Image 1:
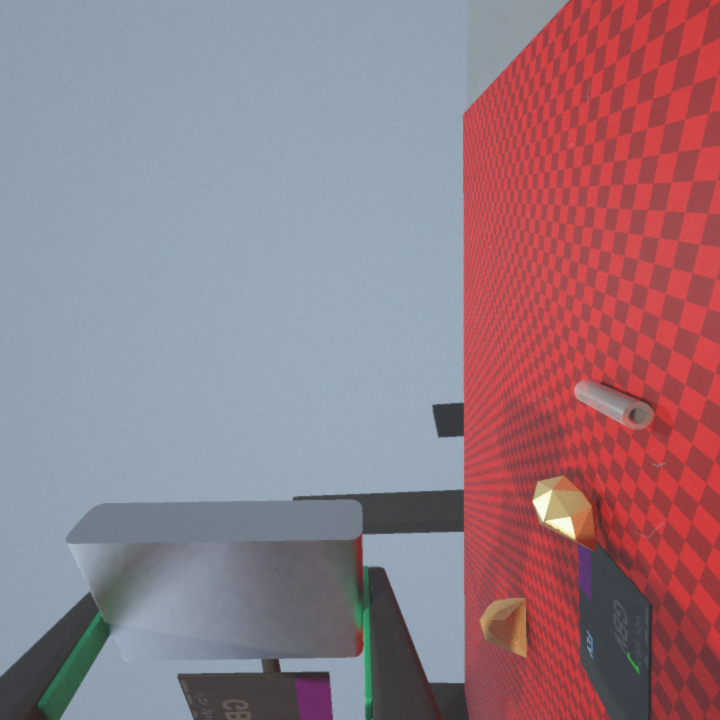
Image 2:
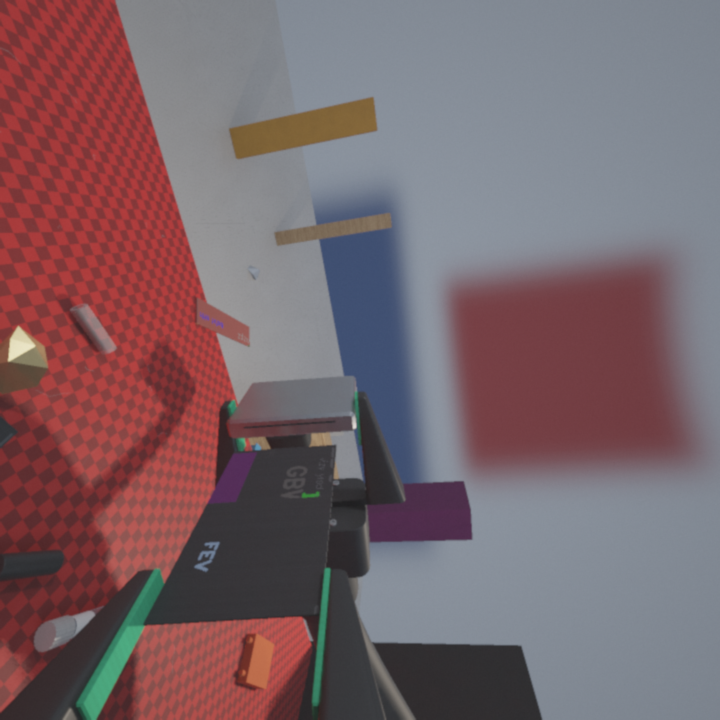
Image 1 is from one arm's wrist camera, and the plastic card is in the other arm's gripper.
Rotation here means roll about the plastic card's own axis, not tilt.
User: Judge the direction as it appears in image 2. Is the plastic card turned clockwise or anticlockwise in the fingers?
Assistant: Anticlockwise
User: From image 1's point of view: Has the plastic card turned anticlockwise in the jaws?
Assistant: No
